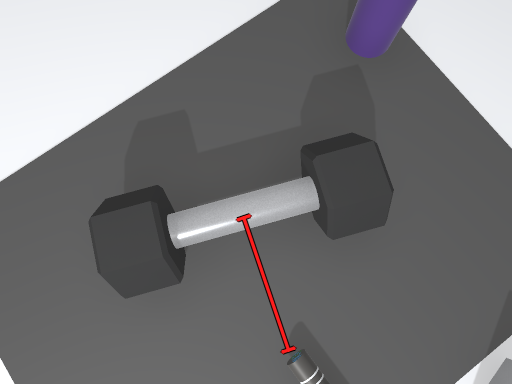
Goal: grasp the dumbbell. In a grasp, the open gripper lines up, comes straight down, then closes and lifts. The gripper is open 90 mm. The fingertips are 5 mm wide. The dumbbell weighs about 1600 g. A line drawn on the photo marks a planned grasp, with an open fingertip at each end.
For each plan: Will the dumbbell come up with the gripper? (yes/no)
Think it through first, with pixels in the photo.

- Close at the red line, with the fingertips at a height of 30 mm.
Open fingertips: (243, 217) and (288, 350)
Way in: a finger hits the dumbbell at (244, 209).
Answer: no
